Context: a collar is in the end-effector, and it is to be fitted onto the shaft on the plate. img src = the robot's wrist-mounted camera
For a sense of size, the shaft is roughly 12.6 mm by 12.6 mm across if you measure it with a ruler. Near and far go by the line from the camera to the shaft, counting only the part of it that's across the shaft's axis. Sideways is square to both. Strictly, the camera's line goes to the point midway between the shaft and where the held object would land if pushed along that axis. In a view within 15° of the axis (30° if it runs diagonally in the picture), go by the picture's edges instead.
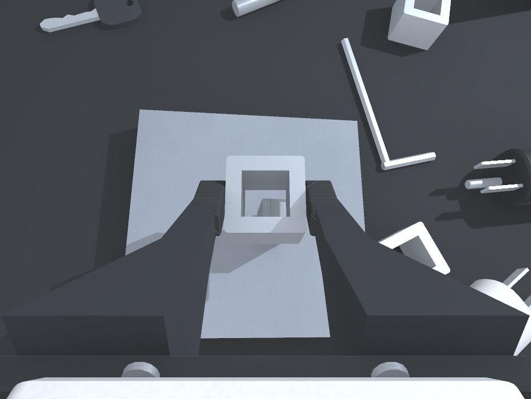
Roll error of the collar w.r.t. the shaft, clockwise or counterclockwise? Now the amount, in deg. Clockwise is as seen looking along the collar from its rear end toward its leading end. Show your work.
Across its leading end, its midline runs from [231, 209] to [299, 209]
Matched to the shaft, that would run from [231, 209] to [299, 209]
So it's rolled about 0°
So: 0°
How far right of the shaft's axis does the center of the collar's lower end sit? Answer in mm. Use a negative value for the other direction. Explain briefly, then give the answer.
Leading end at [265, 209], shaft at [279, 213]
Gap along the axis ≈ 4.8 mm
Pushed straight on, it lands at [264, 212]
Its miss has a component of 13.5 px left
Scale that way ≈ 2.61 px/mm
Offset = 13.5 / 2.61 = 5.2 mm
So: -5.2
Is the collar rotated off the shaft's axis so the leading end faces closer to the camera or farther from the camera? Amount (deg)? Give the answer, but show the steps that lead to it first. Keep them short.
Leading end at [265, 209]
20 mm back along its center line: [265, 194]
If it were straight, that would be at [272, 194]
The difference has a component of 3.0 px closer to the camera
At about 2.97 px/mm, that's 3.0 / 2.97 = 1.0 mm
Its rear end leans asin(1.0 / 20) = 3° that way, so its leading end points farther from the camera
So: Farther, 3°
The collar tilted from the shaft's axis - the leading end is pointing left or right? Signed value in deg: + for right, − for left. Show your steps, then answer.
Leading end at [265, 209]
20 mm back along its center line: [265, 194]
If it were straight, that would be at [272, 194]
The difference has a component of 6.0 px left
At about 3.11 px/mm, that's 6.0 / 3.11 = 1.9 mm
Its rear end leans asin(1.9 / 20) = 5° that way, so its leading end points right
So: 5
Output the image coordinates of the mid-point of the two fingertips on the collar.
[265, 190]
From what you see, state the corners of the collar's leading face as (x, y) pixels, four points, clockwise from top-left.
[232, 177], [298, 177], [300, 244], [230, 244]
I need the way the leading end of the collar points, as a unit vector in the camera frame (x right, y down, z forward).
[0.00, 0.27, 0.96]
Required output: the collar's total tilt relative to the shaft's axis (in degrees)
6°
